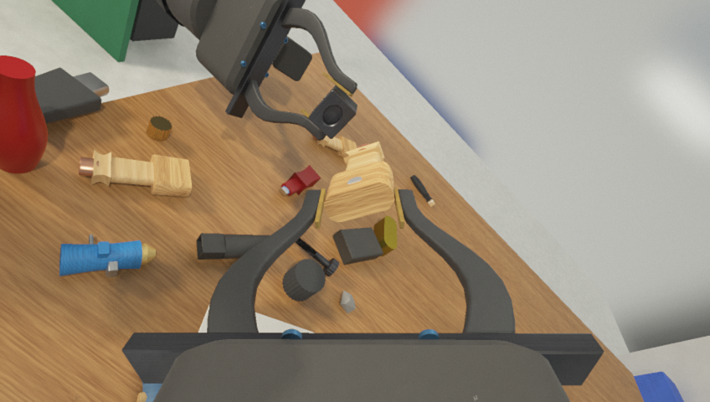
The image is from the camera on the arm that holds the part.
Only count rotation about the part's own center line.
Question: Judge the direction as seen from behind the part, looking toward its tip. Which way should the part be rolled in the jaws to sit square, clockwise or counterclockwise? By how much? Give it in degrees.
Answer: clockwise, 19°
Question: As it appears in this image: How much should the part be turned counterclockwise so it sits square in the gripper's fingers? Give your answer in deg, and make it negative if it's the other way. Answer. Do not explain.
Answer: -19
